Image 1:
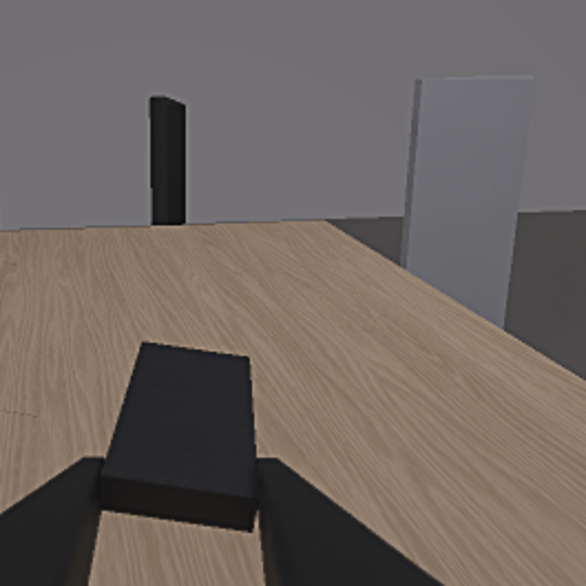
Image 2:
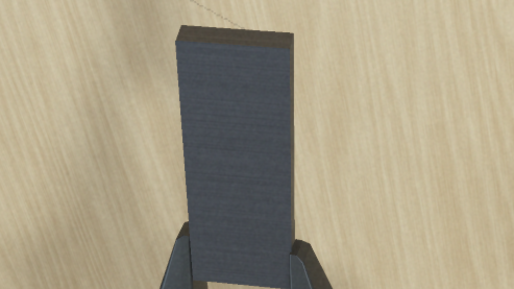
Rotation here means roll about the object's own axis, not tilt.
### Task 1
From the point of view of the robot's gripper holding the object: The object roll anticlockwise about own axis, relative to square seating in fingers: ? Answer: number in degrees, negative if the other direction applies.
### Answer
-8
